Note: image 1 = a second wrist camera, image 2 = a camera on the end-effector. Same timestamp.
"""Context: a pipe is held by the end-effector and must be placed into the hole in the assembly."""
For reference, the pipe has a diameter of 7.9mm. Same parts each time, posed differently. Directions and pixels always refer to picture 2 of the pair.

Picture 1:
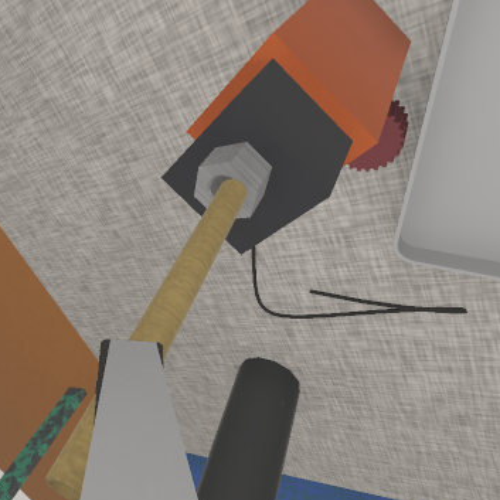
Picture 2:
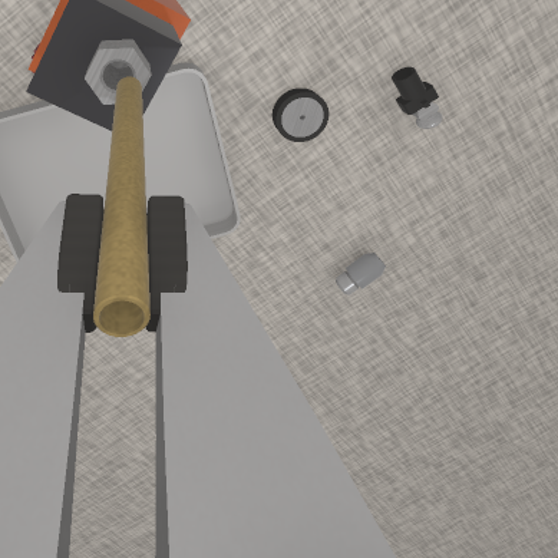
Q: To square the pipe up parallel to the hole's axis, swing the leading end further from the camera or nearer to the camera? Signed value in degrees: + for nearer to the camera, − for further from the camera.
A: -4

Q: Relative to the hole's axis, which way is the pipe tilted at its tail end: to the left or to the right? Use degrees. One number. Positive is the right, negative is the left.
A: 0

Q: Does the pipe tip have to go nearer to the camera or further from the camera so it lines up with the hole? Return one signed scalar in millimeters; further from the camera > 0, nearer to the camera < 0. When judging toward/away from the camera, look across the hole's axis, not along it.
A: -3

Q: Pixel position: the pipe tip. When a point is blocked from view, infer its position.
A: (129, 88)

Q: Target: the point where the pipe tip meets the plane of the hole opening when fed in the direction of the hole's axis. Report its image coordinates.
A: (129, 85)

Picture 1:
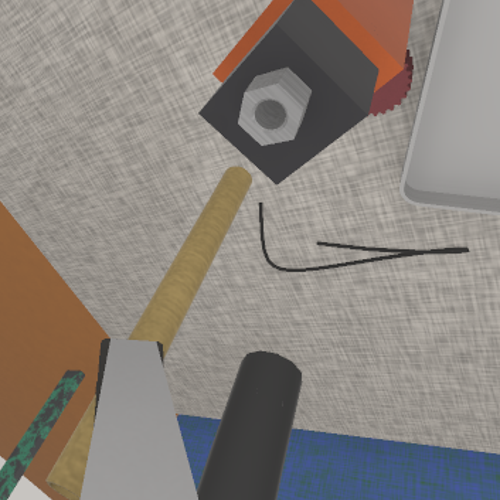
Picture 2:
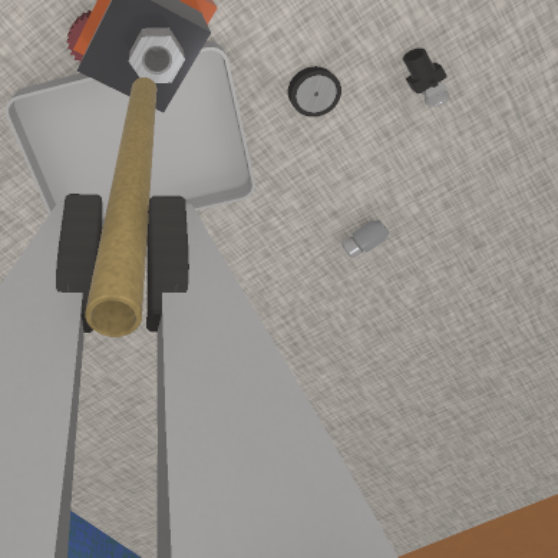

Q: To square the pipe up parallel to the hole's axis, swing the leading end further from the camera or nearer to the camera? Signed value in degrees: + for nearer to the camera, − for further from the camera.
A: 0

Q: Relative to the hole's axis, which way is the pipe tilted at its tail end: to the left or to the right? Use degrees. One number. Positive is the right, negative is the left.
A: -2

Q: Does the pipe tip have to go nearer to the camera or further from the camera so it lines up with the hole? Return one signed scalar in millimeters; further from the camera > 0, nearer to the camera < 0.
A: 0

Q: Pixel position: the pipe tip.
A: (144, 89)

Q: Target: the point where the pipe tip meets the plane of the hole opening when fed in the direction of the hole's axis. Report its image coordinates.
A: (145, 60)

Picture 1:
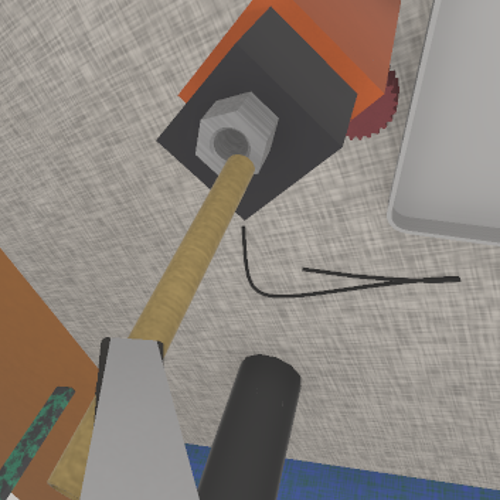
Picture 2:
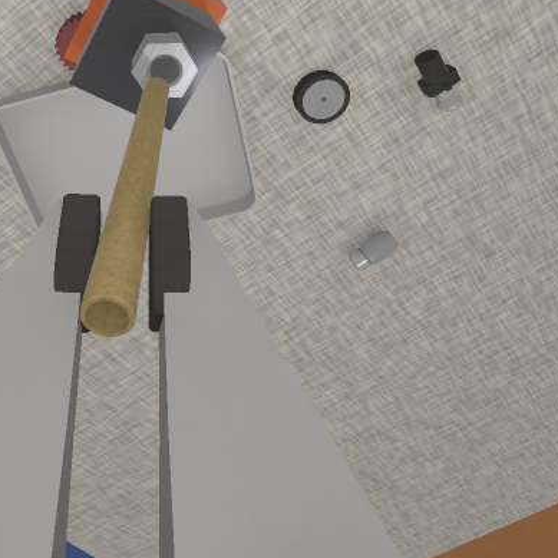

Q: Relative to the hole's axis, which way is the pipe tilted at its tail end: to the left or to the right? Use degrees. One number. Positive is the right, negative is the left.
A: -7

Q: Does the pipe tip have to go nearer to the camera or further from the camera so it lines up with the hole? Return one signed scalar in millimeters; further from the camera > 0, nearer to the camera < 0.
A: -4

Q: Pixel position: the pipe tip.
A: (156, 88)

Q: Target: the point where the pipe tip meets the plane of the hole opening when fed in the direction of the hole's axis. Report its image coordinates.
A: (156, 85)
